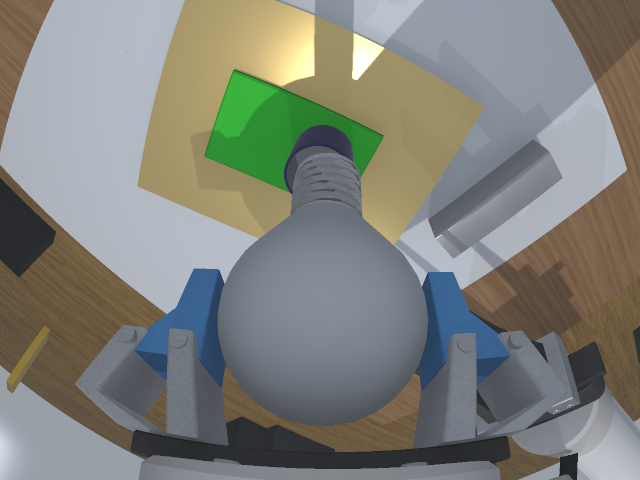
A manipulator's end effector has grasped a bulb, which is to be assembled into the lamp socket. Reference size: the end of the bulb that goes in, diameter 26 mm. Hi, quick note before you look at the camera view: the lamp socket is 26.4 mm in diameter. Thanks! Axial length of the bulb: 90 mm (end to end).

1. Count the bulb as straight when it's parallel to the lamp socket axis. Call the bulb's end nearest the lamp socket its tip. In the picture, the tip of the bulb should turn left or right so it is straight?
right
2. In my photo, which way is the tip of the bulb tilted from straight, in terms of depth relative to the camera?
Toward the camera
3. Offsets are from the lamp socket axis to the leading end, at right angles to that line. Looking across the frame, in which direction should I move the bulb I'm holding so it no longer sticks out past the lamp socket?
To the left.
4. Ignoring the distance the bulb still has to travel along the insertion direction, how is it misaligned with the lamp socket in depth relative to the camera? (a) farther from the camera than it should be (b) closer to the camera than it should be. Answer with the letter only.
b
